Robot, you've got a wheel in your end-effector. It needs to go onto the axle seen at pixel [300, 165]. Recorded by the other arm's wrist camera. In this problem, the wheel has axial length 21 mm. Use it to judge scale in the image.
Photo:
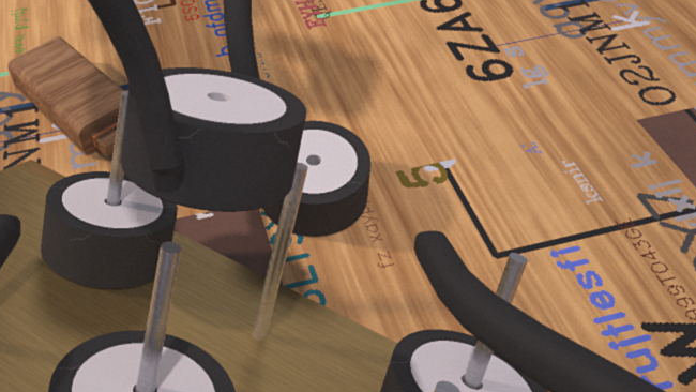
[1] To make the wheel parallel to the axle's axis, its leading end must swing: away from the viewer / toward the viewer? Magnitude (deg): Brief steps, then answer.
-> Leading end at (207, 171)
20 mm back along its center line: (218, 99)
If it were straight, that would be at (221, 100)
The difference has a component of 0.3 px away from the viewer
At about 1.41 px/mm, that's 0.3 / 1.41 = 0.2 mm
Its rear end leans asin(0.2 / 20) = 1° that way, so its leading end points toward the viewer
Answer: away, 1°
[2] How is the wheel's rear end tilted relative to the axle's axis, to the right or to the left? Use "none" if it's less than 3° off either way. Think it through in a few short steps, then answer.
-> Leading end at (207, 171)
20 mm back along its center line: (218, 99)
If it were straight, that would be at (221, 100)
The difference has a component of 2.9 px to the left
At about 3.97 px/mm, that's 2.9 / 3.97 = 0.7 mm
Its rear end leans asin(0.7 / 20) = 2° that way, so its leading end points to the right
Answer: none
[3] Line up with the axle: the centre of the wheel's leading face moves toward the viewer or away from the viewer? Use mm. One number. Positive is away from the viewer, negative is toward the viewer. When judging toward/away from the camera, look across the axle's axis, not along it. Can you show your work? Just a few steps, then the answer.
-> Leading end at (207, 171), axle at (300, 165)
Gap along the axis ≈ 3.6 mm
Pushed straight on, it lands at (205, 183)
Its miss has a component of 37.4 px toward the viewer
Scale that way ≈ 1.54 px/mm
Offset = 37.4 / 1.54 = 24.3 mm
Answer: 24.3
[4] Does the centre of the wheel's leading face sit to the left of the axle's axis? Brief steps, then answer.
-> Leading end at (207, 171), axle at (300, 165)
Gap along the axis ≈ 3.6 mm
Pushed straight on, it lands at (205, 183)
Its miss has a component of 89.3 px to the left
Scale that way ≈ 3.6 px/mm
Offset = 89.3 / 3.6 = 24.8 mm
Answer: yes
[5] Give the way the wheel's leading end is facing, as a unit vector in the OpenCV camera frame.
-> [-0.16, 0.92, 0.35]
